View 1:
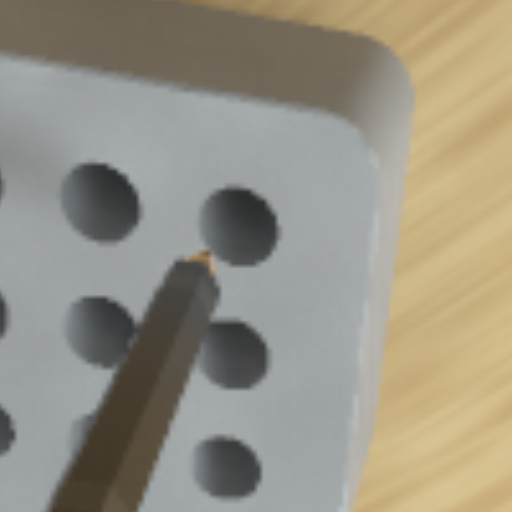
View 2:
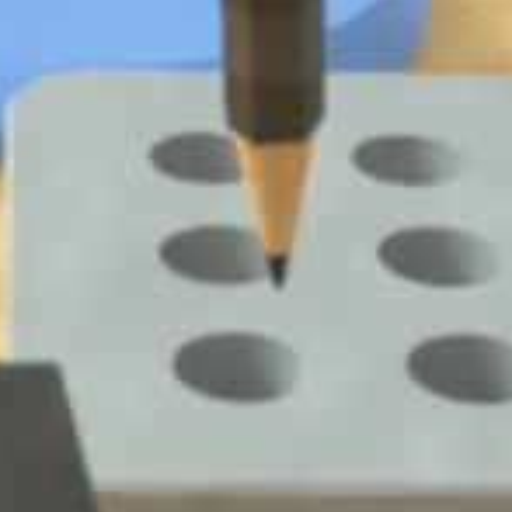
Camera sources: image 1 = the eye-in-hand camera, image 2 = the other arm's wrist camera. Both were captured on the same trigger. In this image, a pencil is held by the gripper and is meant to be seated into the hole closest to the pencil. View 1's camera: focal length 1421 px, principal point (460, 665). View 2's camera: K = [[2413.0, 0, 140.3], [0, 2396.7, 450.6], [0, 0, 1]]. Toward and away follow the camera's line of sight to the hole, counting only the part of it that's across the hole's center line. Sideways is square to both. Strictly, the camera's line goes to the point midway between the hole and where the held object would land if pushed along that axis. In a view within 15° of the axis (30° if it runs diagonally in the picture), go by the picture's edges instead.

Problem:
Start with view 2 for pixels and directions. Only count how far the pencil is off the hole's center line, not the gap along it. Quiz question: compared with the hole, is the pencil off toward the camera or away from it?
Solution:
Away from it

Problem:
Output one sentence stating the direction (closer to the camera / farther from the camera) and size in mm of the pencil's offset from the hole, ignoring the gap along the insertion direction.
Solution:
The pencil is 2 mm farther from the camera.

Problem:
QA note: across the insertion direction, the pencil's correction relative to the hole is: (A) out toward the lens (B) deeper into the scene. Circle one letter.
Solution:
A

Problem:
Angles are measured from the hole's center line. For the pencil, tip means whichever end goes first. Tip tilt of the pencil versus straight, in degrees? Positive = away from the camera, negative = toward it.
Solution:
+7°

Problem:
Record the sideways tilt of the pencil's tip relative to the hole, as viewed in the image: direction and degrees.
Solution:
Right, 5°

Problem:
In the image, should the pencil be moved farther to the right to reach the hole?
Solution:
No

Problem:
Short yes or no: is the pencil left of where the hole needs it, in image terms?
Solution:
No

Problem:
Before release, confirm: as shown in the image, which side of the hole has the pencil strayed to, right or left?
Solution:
Right
